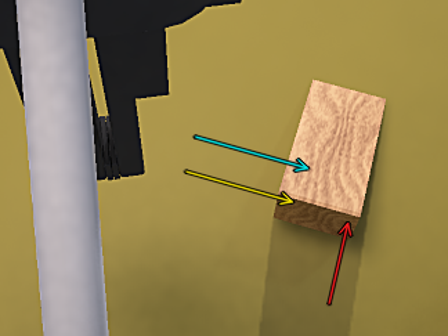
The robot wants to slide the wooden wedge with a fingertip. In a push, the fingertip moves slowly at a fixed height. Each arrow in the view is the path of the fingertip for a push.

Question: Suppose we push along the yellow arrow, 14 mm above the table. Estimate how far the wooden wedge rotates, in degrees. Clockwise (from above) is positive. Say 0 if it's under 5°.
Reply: -23
